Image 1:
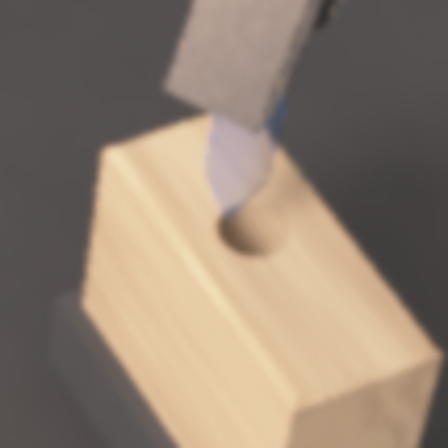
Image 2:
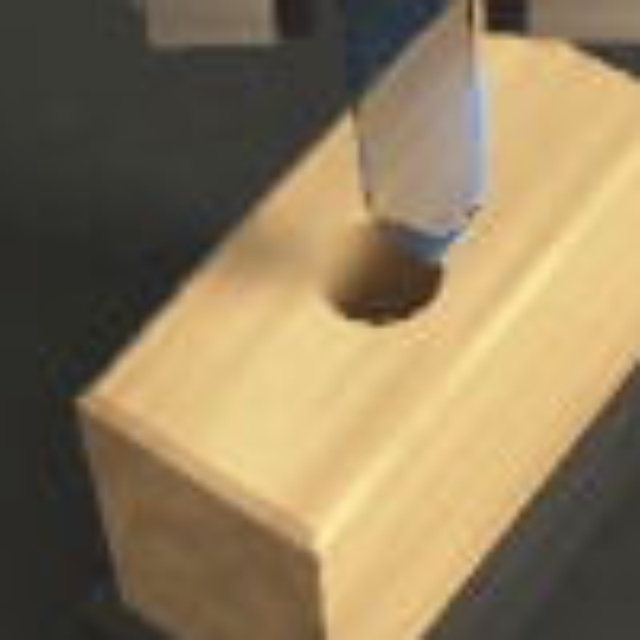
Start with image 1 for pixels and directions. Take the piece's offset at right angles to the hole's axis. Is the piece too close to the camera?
Yes.
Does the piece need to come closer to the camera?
No.
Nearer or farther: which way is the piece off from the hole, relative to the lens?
Nearer
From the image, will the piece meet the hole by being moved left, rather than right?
No
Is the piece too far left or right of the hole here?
left
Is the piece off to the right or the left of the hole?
It's off to the left.
